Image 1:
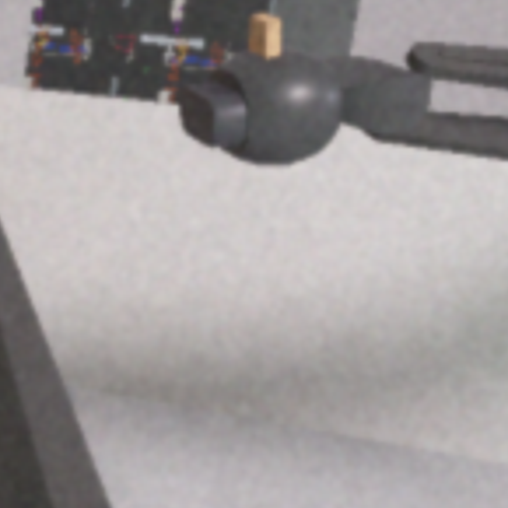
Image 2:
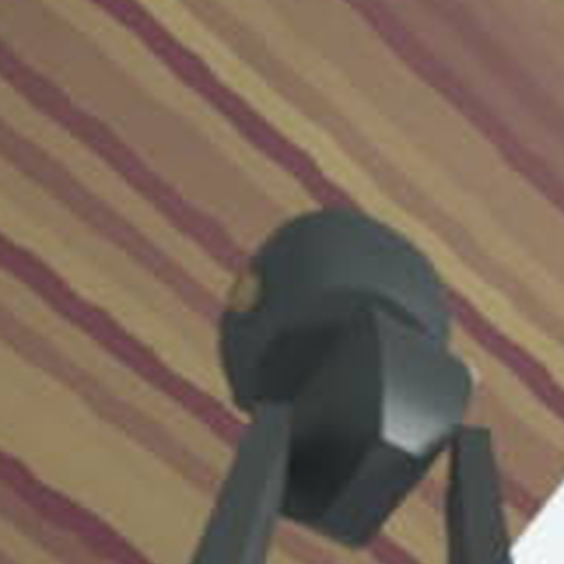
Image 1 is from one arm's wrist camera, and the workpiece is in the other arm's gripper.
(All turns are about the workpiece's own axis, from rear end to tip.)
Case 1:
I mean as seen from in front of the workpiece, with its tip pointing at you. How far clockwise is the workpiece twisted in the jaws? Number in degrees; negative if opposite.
-30
